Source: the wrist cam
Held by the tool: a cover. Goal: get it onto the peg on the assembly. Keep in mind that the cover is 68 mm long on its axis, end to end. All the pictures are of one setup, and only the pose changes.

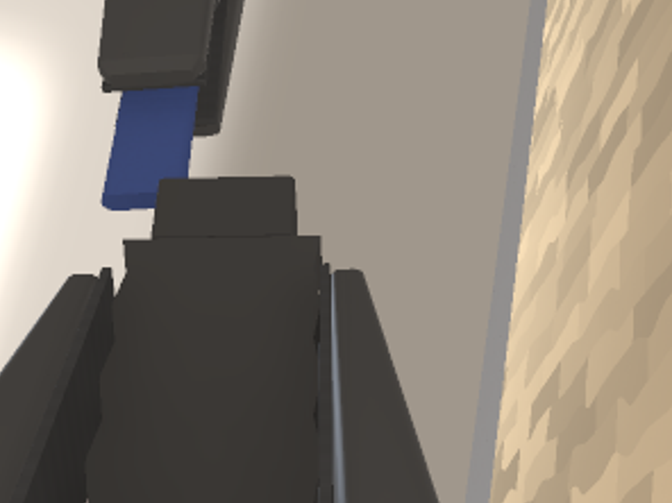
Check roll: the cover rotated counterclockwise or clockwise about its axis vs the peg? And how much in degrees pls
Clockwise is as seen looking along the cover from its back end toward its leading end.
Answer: Clockwise, 4°
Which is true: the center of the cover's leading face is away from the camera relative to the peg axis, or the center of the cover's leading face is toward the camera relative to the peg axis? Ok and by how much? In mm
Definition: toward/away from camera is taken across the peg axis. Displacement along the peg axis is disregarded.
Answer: Toward, 2.4 mm
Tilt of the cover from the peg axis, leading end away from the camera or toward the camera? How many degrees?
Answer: 0°
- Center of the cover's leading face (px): [229, 199]
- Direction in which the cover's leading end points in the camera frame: [-0.01, -0.70, 0.71]

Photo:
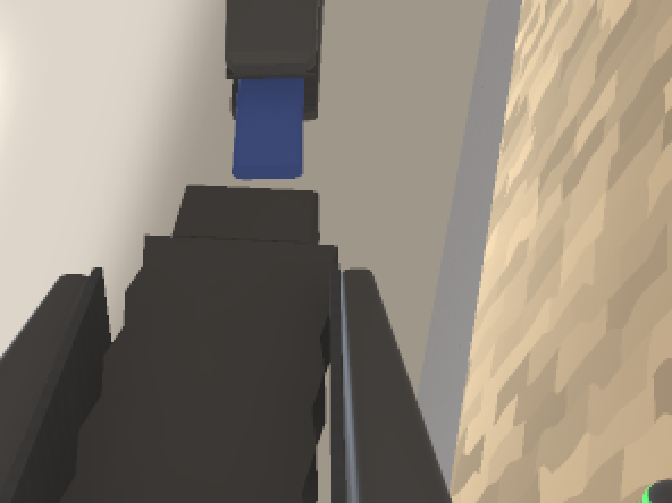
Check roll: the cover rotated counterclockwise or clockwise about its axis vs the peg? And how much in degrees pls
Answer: 0°
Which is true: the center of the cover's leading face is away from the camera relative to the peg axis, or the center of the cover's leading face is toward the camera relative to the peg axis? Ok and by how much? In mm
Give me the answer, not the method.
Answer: Toward, 13.7 mm
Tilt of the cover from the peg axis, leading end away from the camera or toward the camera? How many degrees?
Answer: Away, 8°
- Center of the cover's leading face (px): [254, 212]
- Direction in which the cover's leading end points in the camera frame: [0.09, -0.59, 0.80]
